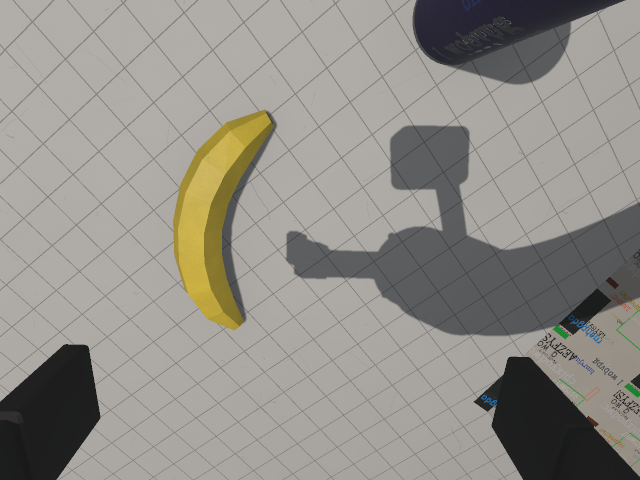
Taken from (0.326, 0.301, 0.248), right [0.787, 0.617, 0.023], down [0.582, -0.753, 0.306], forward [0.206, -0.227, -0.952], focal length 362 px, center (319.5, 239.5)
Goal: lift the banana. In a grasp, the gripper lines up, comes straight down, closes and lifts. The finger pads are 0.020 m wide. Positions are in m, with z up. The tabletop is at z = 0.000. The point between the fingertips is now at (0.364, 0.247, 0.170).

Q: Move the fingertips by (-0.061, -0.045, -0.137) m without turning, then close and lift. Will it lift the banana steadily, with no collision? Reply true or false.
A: false
